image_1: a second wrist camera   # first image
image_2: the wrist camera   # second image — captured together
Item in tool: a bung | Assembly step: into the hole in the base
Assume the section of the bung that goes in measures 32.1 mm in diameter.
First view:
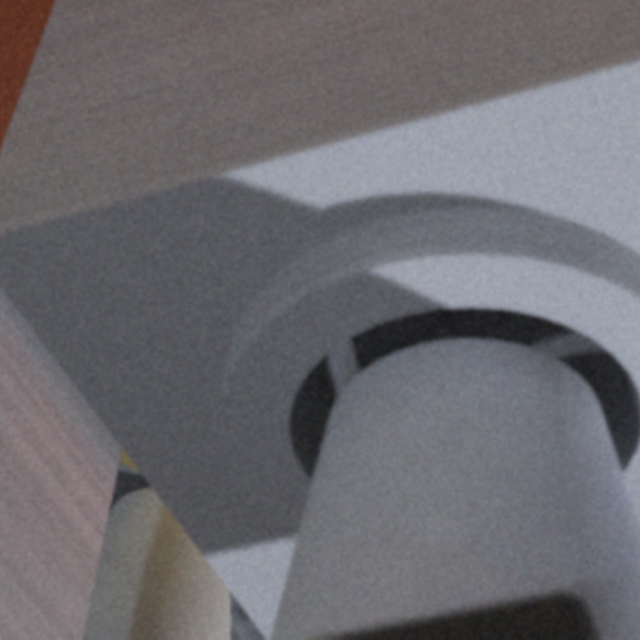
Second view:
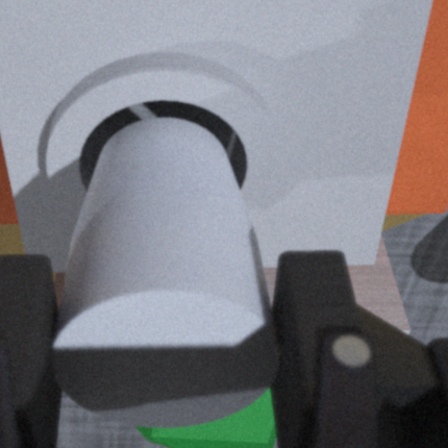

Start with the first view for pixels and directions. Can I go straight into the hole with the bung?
Yes. It's lined up and straight, so push it straight in.
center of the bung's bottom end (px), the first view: (465, 432)
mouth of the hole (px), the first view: (466, 430)
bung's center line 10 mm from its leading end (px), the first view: (468, 525)
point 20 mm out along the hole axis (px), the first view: (473, 630)
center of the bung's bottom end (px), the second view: (163, 170)
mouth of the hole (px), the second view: (163, 169)
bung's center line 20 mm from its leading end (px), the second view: (164, 244)
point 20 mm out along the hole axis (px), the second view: (164, 243)
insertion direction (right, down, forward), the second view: [-0.01, -0.66, 0.75]
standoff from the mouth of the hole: 0.2 mm
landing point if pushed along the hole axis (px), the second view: (163, 169)
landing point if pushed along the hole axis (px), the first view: (465, 431)
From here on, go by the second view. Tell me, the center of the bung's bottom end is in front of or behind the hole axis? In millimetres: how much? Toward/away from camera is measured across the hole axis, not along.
0.1 mm behind
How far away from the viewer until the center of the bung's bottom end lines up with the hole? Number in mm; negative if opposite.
-0.1
